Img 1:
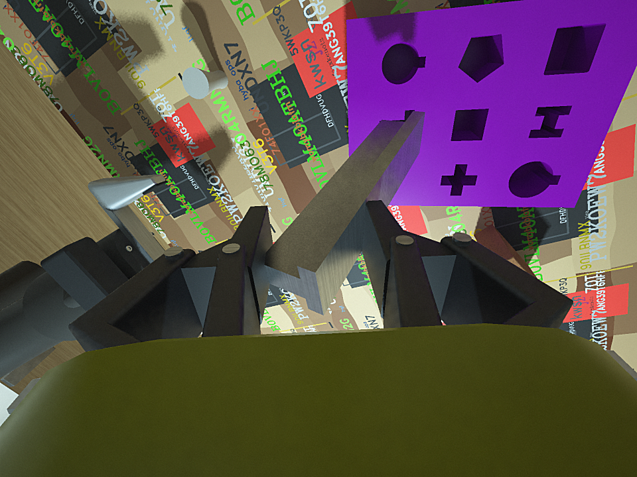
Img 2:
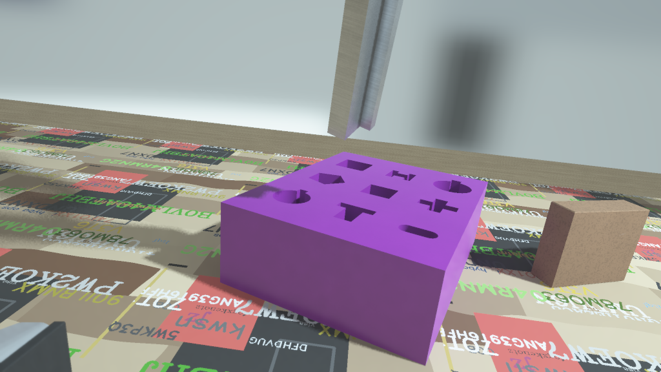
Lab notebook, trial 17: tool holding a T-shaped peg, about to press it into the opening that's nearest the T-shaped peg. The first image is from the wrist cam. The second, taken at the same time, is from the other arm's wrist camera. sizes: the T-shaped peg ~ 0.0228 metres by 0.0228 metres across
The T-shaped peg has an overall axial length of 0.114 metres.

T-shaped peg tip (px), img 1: (401, 131)
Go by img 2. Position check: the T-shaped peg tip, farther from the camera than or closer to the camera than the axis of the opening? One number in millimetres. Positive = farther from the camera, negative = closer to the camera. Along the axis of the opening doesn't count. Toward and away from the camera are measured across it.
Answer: 3
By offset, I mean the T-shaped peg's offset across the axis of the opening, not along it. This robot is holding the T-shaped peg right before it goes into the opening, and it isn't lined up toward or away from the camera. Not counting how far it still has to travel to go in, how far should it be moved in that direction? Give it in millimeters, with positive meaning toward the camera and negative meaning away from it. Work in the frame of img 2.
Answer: +3 mm
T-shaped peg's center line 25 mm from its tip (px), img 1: (385, 152)
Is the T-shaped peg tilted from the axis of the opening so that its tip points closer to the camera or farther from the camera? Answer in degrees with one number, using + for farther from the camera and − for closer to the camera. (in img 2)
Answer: 23.3
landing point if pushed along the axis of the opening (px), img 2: (337, 209)
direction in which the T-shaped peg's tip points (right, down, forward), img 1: [0.48, -0.65, 0.58]
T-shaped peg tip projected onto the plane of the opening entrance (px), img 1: (397, 115)
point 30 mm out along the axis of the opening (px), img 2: (356, 161)
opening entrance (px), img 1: (396, 128)
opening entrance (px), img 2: (350, 212)
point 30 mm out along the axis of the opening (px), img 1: (398, 138)
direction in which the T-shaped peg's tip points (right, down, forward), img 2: [-0.12, 0.74, 0.67]
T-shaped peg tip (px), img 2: (346, 127)
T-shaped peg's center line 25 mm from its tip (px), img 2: (353, 84)
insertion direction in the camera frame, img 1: [0.18, -0.53, 0.83]
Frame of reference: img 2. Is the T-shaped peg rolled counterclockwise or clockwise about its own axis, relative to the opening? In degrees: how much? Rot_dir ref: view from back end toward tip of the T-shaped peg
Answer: 1.9° clockwise
